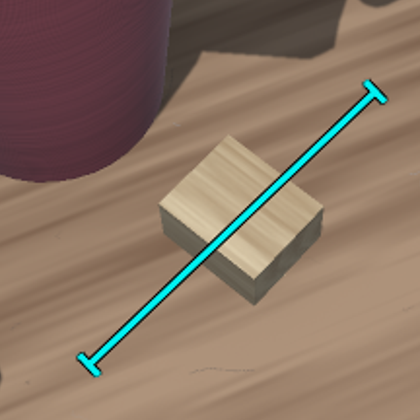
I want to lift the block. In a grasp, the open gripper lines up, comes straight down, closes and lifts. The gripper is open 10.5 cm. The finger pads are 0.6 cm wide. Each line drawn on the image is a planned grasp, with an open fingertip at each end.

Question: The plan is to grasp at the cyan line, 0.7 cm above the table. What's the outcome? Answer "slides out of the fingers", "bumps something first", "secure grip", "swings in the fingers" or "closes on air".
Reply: secure grip
